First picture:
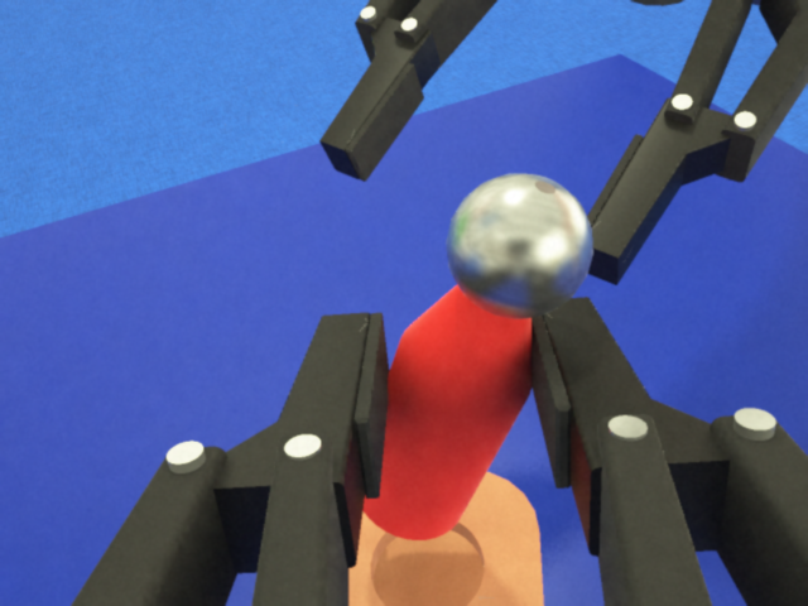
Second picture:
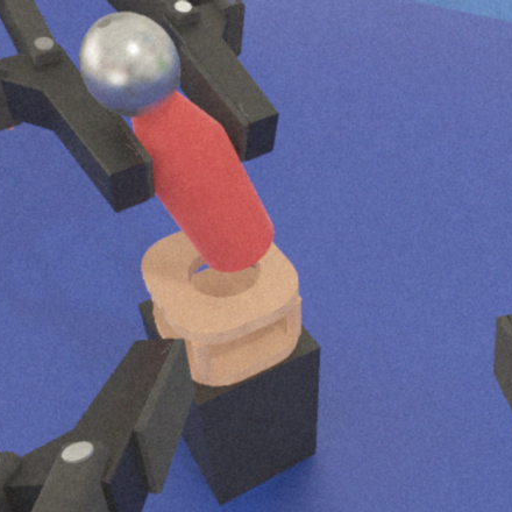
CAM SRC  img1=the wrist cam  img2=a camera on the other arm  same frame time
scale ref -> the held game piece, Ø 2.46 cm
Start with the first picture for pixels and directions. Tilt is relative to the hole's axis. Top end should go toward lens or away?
away
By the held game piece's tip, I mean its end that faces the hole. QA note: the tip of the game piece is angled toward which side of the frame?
Left
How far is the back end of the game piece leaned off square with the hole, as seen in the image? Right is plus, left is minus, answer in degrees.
19°
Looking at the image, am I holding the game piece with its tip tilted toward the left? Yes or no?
Yes
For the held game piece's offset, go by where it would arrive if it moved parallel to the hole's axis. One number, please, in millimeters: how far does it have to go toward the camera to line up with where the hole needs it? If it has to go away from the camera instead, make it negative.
+8.0 mm
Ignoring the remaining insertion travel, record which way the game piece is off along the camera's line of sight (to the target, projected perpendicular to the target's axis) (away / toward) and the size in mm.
Away, 8.0 mm
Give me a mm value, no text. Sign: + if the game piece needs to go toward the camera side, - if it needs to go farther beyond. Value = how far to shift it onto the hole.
8.0
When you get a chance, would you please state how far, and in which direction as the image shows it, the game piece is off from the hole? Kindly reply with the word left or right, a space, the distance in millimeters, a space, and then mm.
left 1.1 mm
